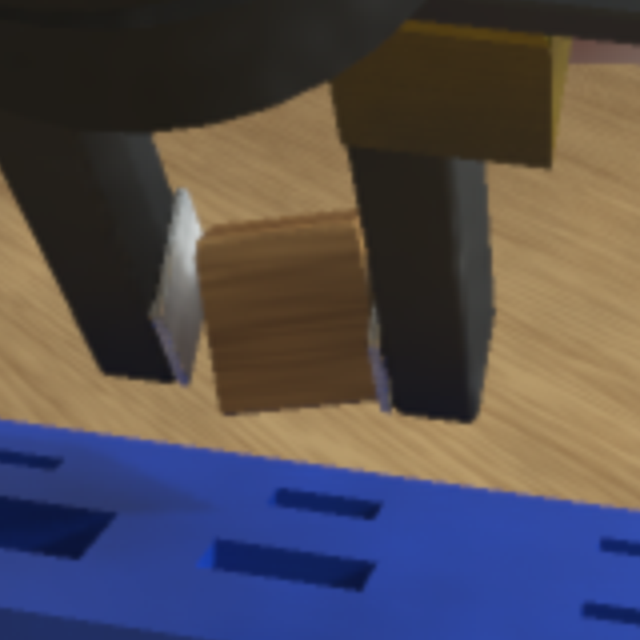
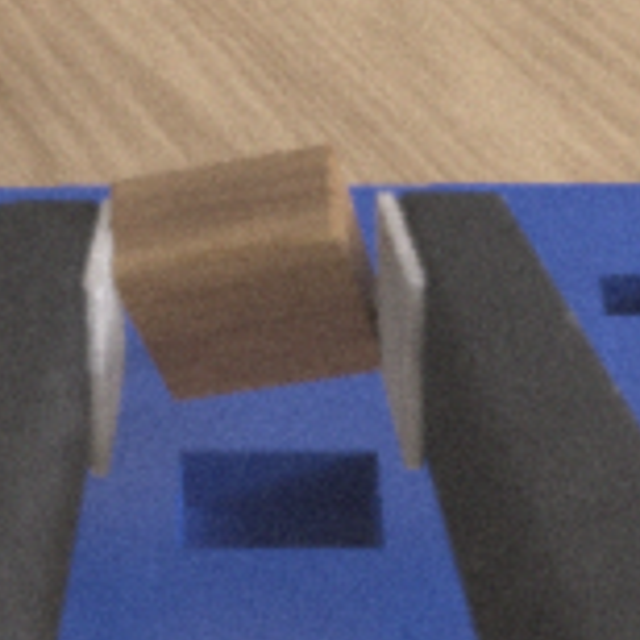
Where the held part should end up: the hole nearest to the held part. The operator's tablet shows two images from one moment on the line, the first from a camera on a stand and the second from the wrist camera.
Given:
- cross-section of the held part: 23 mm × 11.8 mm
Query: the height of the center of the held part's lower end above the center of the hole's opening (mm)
23

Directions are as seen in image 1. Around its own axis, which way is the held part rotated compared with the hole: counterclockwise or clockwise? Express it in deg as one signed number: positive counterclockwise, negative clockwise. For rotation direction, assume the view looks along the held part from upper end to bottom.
1

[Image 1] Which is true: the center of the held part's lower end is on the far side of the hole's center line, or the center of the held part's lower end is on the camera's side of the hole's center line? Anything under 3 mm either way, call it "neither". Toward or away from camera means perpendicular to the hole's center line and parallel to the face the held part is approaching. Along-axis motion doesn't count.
Far side

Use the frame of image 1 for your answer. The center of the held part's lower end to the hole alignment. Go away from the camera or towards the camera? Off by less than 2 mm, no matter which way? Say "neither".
Towards

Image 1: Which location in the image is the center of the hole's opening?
[287, 564]

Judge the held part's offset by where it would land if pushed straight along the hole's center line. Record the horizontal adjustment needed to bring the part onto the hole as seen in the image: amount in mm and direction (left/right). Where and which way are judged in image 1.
1 mm left

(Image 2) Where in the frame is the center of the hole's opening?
[279, 498]

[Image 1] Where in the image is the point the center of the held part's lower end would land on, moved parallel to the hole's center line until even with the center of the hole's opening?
[294, 549]

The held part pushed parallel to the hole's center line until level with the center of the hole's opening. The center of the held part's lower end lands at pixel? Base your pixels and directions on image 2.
[276, 448]

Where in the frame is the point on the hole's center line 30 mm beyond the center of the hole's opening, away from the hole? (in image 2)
[282, 356]

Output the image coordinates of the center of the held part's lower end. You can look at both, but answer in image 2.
[277, 343]

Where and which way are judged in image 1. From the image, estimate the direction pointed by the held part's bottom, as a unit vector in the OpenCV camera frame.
[0.15, 0.96, 0.25]

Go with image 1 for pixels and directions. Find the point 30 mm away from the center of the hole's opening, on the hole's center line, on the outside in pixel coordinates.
[305, 359]

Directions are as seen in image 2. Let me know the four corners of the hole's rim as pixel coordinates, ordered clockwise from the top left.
[178, 450], [378, 450], [384, 548], [176, 548]

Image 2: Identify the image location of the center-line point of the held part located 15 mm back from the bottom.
[244, 264]

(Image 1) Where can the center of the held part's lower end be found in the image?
[308, 398]

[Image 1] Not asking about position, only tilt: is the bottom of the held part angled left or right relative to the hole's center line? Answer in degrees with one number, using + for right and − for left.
13

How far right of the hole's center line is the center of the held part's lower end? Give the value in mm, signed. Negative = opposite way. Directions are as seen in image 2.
0
